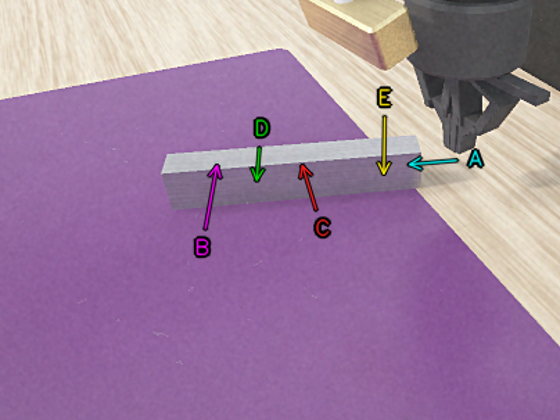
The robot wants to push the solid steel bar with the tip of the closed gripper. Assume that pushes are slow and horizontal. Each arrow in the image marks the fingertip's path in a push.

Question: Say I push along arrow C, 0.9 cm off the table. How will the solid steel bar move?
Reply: It slides, and turns counterclockwise by about 30° (seen from above).
